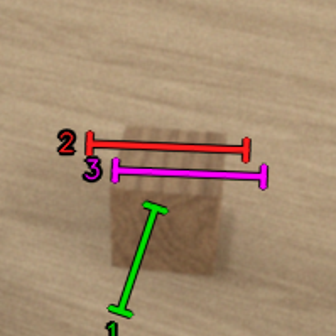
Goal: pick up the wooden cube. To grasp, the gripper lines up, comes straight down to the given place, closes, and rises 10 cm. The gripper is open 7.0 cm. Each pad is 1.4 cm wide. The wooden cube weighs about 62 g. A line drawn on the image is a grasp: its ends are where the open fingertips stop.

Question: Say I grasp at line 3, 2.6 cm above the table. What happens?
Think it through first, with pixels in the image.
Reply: Open fingertips: [115, 170] and [263, 176]
Way in: clear.
The fingers overlap it by 2.1 cm from their tips.
Width at the pads: 4.8 cm
Once gripped, the pads press on it head-on.
Weight: about 62 g
Center of mass: [169, 199], 2.0 cm horizontally from the middle of where it's gripped
The pads can hold that.
Answer: It's held firmly, and lifts cleanly.
